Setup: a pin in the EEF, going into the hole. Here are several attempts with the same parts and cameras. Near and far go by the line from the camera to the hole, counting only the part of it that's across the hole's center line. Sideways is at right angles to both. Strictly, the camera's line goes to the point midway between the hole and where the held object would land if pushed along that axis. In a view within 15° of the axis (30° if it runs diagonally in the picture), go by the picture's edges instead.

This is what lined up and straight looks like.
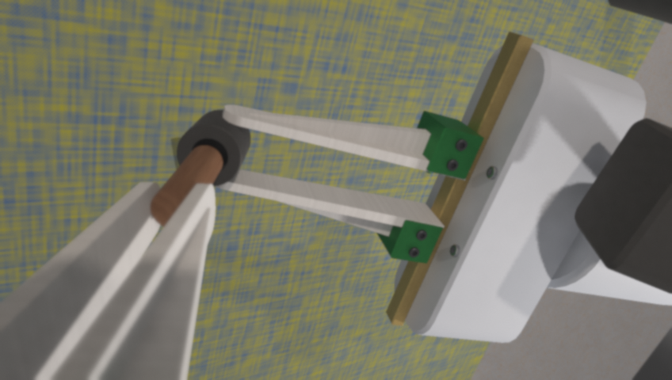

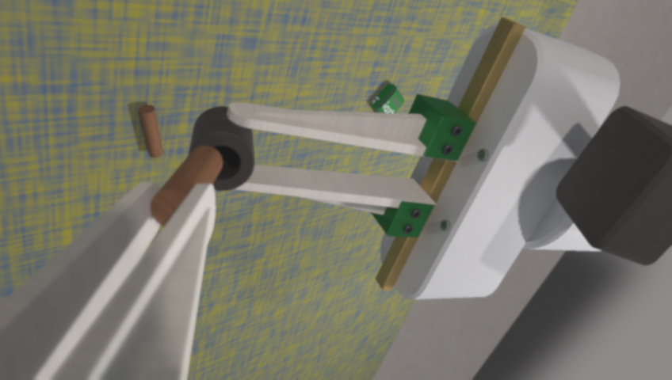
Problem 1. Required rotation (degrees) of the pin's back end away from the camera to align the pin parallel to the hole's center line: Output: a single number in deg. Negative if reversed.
7
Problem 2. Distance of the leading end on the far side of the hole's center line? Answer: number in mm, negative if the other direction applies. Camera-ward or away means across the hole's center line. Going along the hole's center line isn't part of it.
-1
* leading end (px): (205, 161)
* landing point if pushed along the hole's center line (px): (205, 159)
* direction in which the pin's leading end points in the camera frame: [-0.04, -0.35, 0.93]

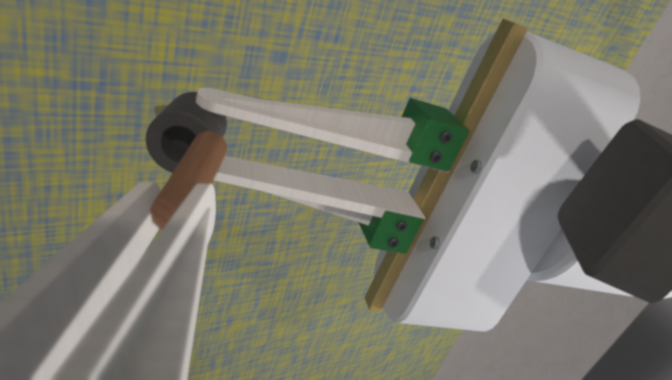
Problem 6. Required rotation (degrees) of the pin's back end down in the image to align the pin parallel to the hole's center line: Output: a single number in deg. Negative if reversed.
-5
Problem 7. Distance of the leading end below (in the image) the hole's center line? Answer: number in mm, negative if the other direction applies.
1
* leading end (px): (210, 146)
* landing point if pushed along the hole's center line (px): (210, 145)
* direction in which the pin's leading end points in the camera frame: [0.02, -0.51, 0.86]

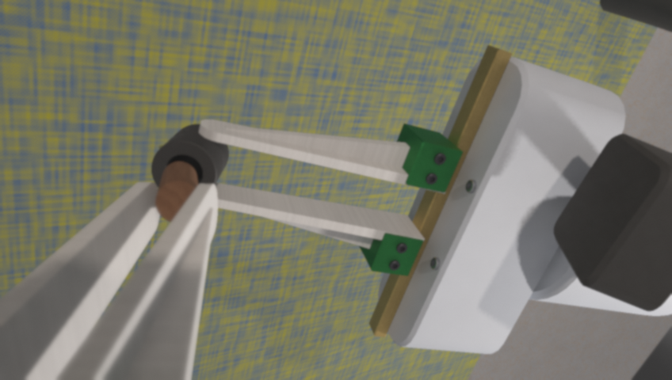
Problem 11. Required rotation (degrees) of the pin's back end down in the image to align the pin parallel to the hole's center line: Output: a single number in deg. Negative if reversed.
10
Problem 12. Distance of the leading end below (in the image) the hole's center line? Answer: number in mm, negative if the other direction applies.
0
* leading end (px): (179, 177)
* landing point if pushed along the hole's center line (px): (183, 173)
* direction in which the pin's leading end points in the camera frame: [-0.29, -0.17, 0.94]

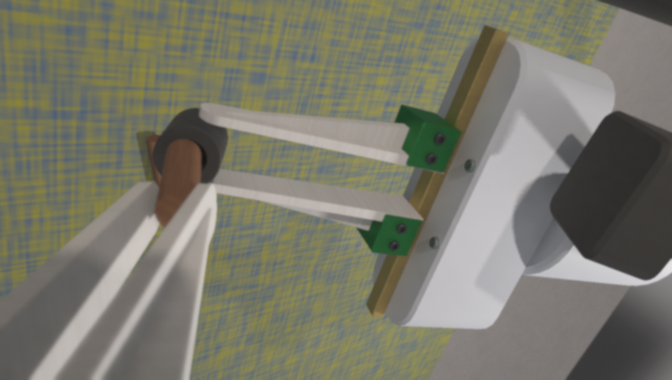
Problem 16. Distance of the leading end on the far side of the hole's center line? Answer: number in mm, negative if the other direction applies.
-1
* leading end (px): (183, 155)
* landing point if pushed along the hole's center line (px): (184, 153)
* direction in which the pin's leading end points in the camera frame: [-0.23, -0.42, 0.88]

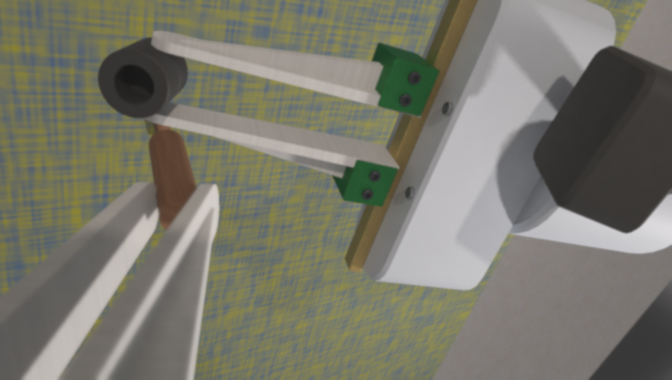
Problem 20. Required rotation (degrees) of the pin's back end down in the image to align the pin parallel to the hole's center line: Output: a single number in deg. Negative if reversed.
-8
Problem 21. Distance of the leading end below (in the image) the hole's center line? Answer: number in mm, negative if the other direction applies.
16
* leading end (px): (166, 145)
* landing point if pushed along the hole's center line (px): (172, 138)
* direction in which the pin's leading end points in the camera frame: [-0.36, -0.52, 0.78]

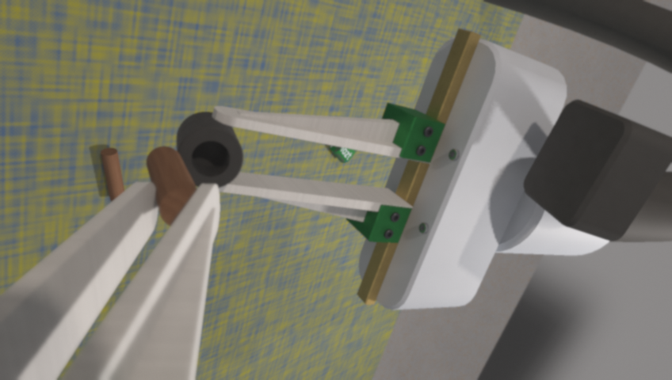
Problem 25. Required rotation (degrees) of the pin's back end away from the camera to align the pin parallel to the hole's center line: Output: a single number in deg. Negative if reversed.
0
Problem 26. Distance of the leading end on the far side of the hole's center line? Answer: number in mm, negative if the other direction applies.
-1
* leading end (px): (164, 162)
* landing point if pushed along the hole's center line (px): (164, 159)
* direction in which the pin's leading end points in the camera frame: [-0.41, -0.34, 0.85]
